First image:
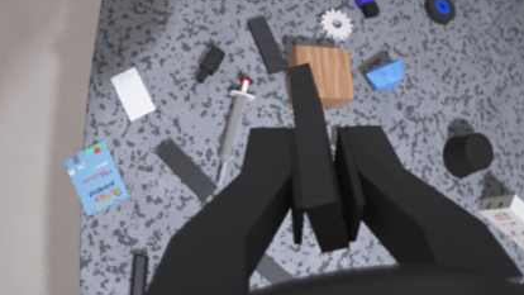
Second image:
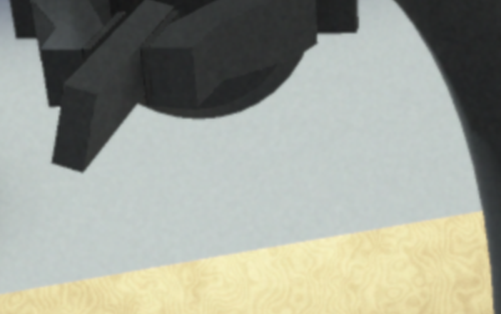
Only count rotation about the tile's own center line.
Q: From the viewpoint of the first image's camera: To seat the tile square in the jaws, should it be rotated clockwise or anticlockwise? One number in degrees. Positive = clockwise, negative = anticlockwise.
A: 18
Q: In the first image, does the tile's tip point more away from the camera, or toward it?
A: away
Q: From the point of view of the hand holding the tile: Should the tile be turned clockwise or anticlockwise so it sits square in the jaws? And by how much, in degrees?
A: 18 deg clockwise
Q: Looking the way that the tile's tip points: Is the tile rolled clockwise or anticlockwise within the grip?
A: anticlockwise
